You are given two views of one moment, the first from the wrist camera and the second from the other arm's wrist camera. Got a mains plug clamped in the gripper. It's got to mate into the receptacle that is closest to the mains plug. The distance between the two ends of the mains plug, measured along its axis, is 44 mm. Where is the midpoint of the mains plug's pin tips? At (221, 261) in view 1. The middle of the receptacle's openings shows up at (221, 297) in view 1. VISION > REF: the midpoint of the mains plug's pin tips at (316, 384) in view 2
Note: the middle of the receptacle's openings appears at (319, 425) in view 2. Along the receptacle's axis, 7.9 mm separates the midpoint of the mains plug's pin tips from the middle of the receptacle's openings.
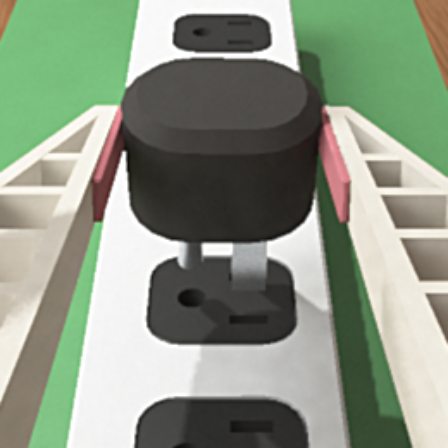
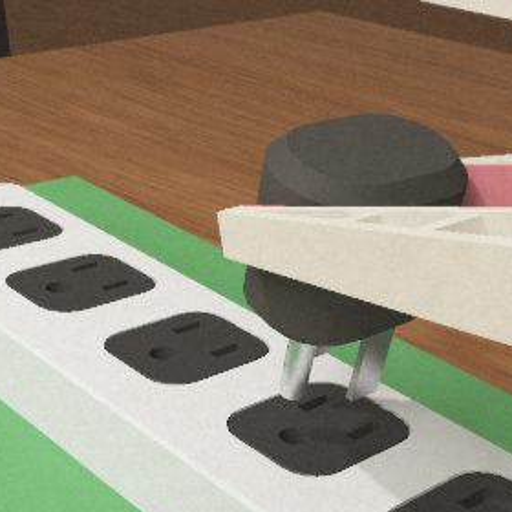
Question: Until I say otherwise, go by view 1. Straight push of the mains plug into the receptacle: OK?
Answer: No. Swing the mains plug's top 12° farther from the camera, pivoting on its lower end. Move the mains plug 1.3 mm closer to the camera. Then guide it straight in.
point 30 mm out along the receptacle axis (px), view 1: (222, 170)
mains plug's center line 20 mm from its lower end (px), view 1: (221, 190)
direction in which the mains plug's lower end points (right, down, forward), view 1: [-0.02, 0.73, 0.69]
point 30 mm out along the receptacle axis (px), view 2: (329, 266)
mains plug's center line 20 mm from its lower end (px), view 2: (339, 286)
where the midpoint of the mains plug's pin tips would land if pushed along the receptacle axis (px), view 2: (313, 422)
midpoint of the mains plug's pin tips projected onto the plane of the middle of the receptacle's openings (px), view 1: (221, 293)

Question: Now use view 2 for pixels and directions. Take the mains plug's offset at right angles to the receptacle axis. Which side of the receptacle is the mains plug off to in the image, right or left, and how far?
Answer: Left, 1.0 mm

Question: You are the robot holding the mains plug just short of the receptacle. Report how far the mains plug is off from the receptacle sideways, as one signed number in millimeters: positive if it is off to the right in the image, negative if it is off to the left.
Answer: -1.0 mm

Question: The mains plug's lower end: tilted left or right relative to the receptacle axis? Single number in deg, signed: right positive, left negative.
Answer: -8
